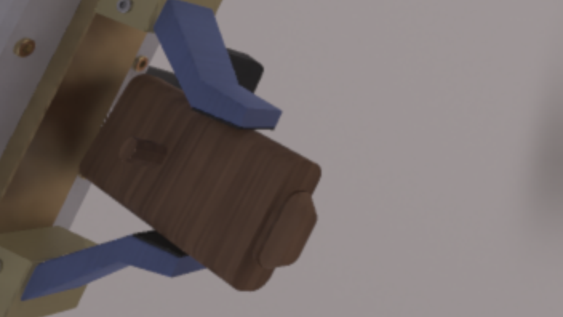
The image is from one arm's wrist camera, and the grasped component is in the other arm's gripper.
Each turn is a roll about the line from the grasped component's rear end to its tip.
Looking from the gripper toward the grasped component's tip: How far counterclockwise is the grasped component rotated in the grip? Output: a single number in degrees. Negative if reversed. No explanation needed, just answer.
6

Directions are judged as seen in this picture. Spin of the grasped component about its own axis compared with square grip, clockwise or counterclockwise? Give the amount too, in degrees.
6° clockwise

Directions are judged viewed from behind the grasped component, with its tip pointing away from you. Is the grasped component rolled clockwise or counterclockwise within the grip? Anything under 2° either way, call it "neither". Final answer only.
Counterclockwise

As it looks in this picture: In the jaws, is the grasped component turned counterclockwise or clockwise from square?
Clockwise
